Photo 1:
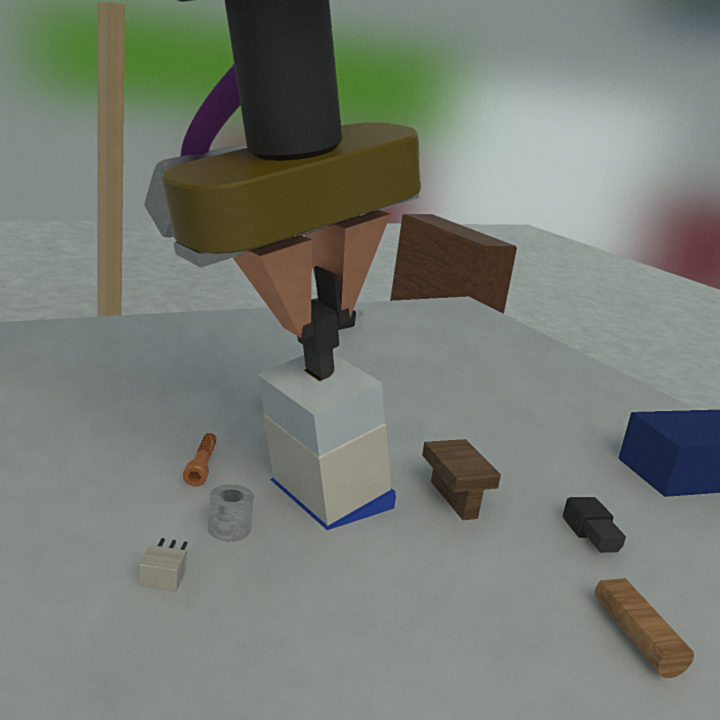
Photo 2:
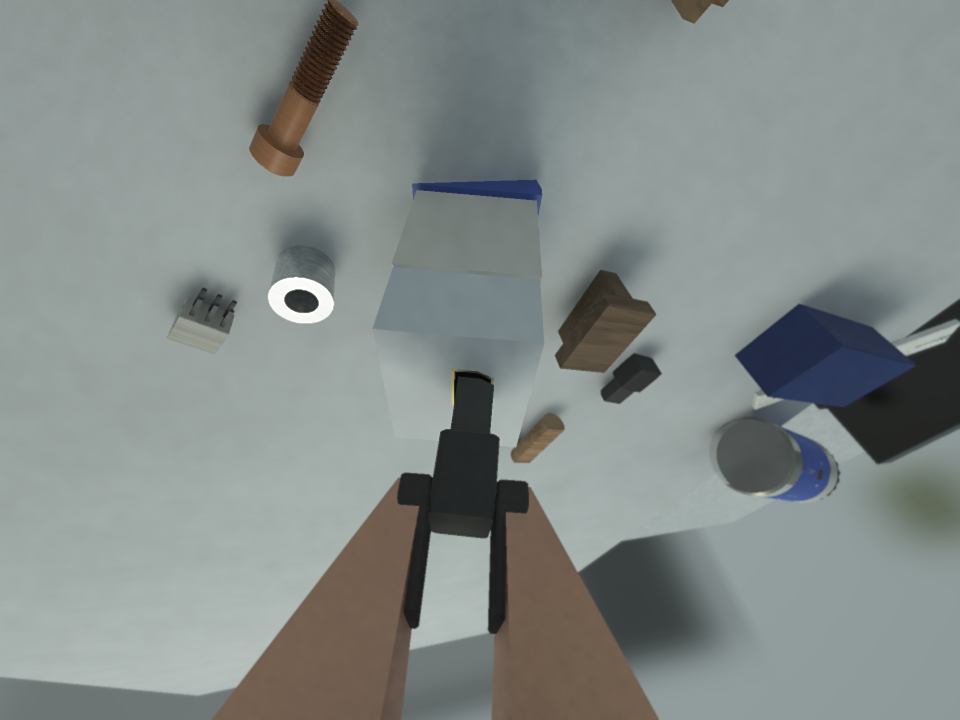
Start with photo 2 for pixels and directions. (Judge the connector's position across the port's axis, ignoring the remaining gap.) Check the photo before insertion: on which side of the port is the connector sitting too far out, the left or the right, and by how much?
The right, 1 mm

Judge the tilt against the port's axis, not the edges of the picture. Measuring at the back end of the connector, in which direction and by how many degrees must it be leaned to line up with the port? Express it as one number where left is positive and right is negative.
-2°

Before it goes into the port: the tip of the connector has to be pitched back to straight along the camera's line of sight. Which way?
Away from the lens
